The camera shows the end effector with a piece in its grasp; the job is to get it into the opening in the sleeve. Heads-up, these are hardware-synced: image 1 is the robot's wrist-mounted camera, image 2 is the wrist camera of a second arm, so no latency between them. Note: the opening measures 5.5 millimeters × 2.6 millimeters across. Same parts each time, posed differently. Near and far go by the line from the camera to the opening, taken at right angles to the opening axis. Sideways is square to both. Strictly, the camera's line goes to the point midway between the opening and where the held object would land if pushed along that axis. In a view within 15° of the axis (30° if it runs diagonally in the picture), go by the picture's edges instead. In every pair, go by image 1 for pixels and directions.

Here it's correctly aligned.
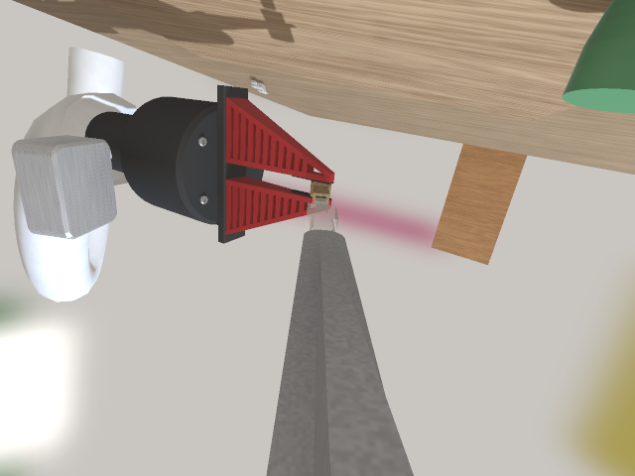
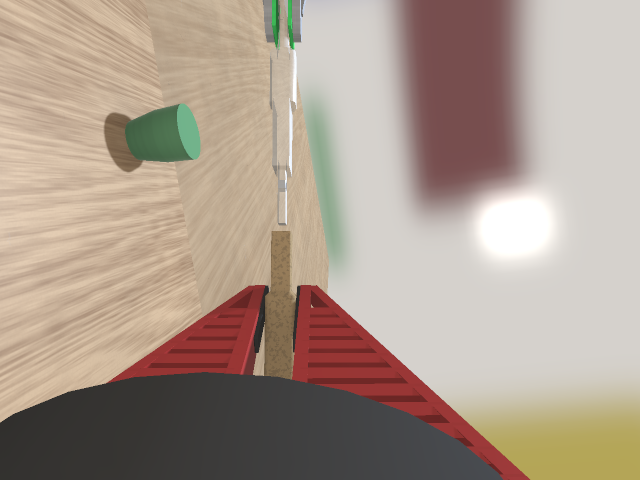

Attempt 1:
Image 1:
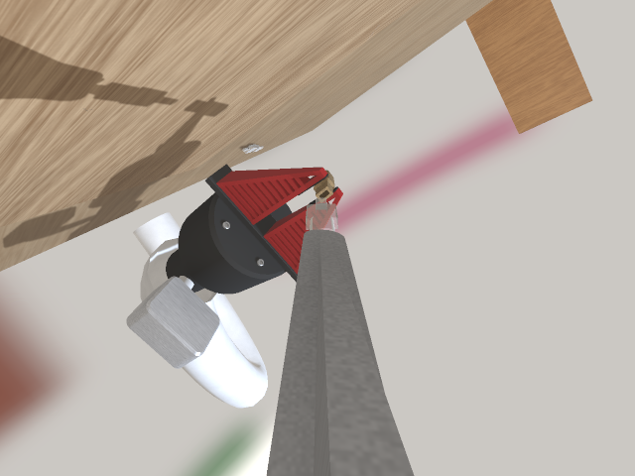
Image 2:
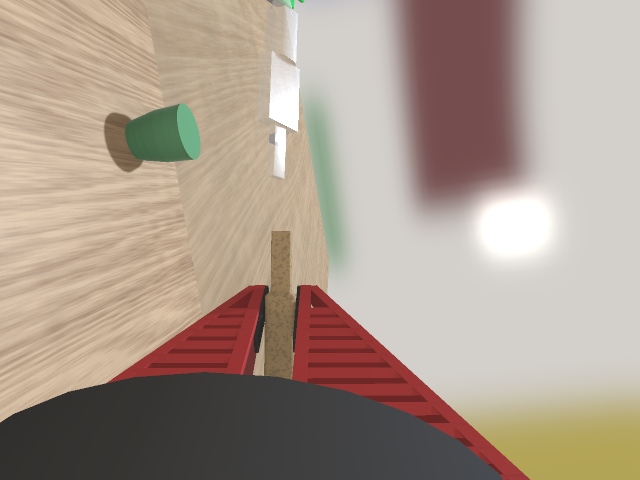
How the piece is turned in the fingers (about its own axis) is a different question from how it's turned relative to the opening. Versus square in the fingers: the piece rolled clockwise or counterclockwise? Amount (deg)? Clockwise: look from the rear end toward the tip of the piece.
Counterclockwise, 8 degrees
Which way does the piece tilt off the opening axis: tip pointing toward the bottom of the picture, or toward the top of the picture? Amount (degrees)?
Up, 1 degree
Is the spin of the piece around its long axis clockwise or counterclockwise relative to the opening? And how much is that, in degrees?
Clockwise, 36 degrees
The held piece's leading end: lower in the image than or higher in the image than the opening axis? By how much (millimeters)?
Higher, 1 mm
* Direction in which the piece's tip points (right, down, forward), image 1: [0.00, -0.36, 0.93]

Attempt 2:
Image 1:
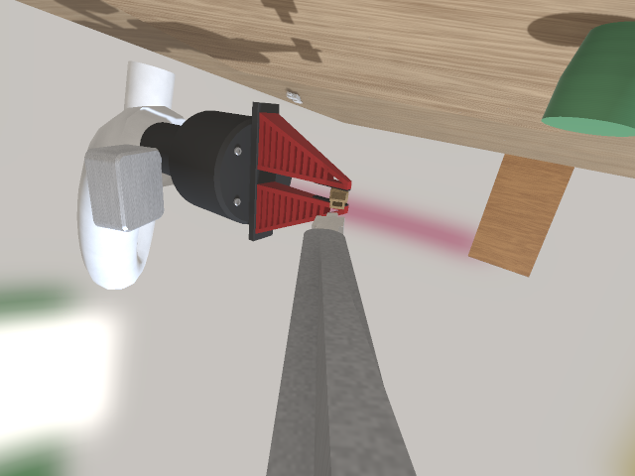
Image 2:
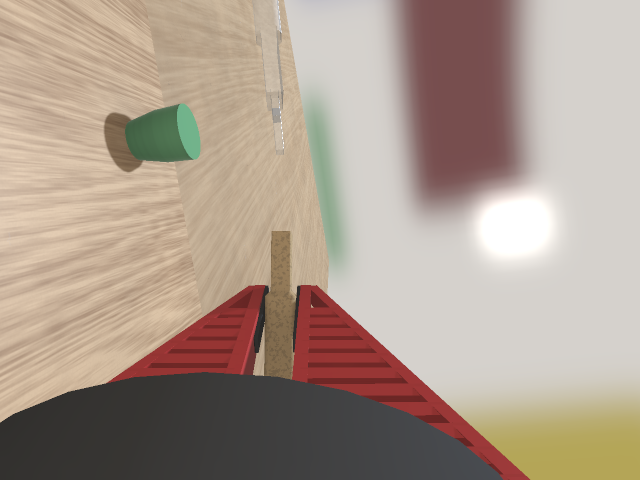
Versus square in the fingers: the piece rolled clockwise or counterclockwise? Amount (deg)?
Counterclockwise, 5 degrees
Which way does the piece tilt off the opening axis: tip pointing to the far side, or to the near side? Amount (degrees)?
Far side, 6 degrees
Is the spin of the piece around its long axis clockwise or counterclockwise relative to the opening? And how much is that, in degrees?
Counterclockwise, 5 degrees
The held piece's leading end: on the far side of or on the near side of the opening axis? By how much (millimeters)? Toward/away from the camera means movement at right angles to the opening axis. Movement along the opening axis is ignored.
Near side, 1 mm
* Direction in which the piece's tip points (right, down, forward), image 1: [0.10, -0.25, 0.96]

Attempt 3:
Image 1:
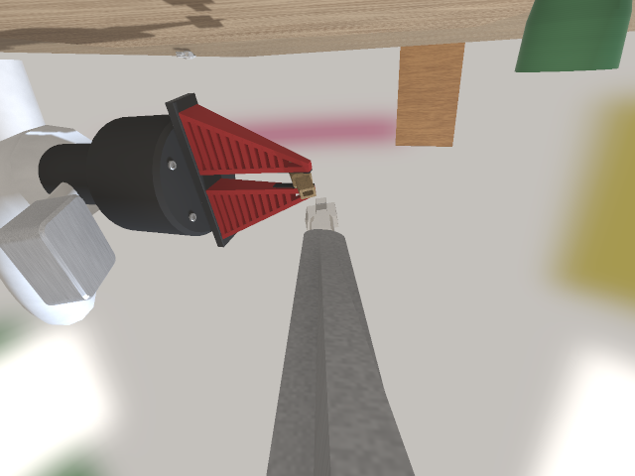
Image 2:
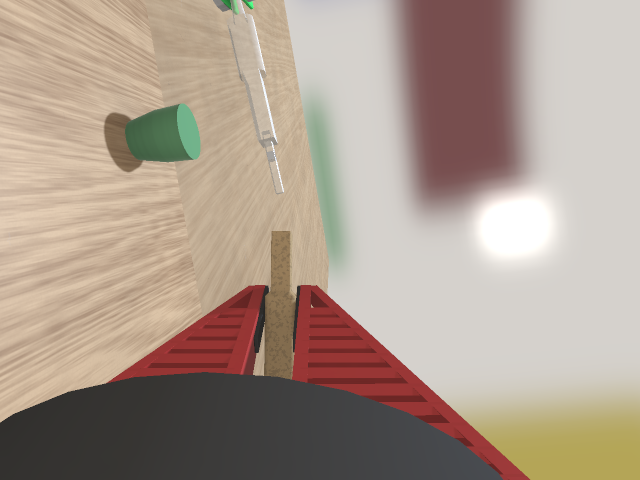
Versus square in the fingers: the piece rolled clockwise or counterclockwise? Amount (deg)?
Counterclockwise, 14 degrees
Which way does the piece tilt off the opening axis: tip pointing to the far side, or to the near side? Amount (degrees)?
Far side, 15 degrees
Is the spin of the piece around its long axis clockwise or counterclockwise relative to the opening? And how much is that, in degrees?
0 degrees
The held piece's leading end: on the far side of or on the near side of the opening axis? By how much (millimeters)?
0 mm
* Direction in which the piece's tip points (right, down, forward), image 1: [0.00, -0.36, 0.93]

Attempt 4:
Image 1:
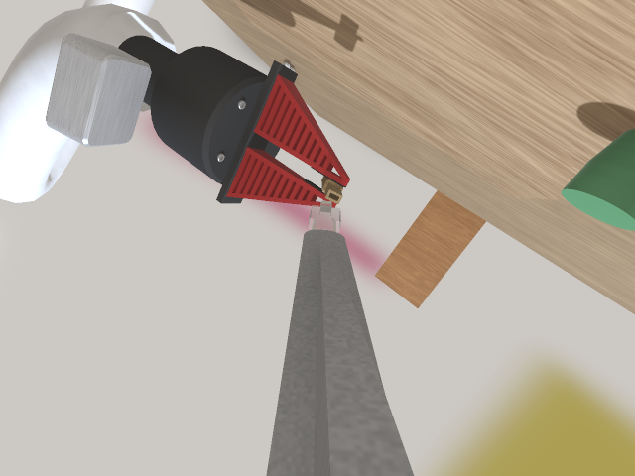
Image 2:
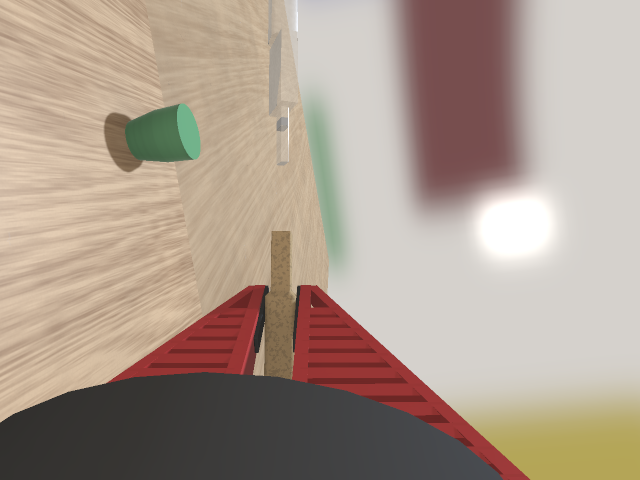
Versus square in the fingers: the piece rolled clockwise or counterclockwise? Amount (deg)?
0 degrees
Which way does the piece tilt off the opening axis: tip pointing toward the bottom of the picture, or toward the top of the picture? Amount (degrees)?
Down, 1 degree
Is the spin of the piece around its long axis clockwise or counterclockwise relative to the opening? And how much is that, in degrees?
Counterclockwise, 21 degrees
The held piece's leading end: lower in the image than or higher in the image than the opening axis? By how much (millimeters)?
Higher, 2 mm
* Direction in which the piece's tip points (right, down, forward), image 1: [0.05, -0.34, 0.94]
